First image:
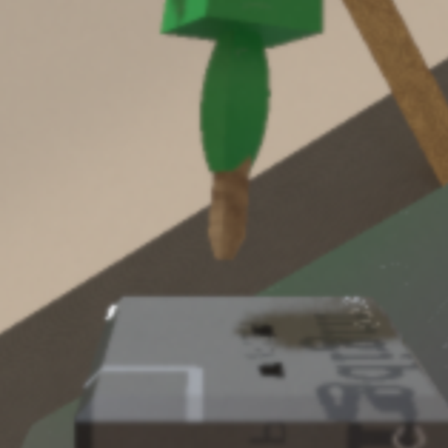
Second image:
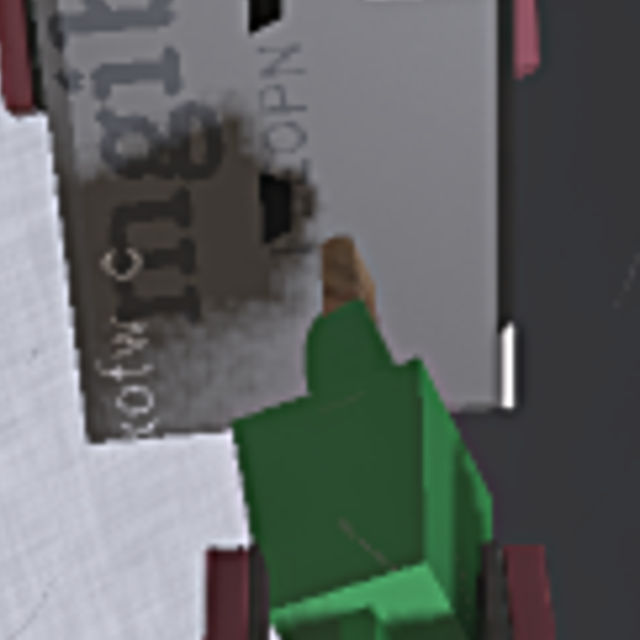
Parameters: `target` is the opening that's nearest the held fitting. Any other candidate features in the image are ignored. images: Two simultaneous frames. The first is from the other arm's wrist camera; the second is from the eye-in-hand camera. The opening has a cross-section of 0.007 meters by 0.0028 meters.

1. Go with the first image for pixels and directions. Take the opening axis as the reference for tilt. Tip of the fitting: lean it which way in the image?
Right
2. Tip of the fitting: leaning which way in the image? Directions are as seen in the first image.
Left
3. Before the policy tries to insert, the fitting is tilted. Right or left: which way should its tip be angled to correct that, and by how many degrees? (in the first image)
Right, 4 degrees
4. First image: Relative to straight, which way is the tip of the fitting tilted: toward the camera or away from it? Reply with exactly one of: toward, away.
toward
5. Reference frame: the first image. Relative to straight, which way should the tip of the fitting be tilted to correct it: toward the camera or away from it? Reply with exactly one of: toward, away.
away
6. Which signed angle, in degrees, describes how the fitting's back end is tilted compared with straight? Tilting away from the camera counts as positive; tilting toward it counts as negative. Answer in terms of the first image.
+9°
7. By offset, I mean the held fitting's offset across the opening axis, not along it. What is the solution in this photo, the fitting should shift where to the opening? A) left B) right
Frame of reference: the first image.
B
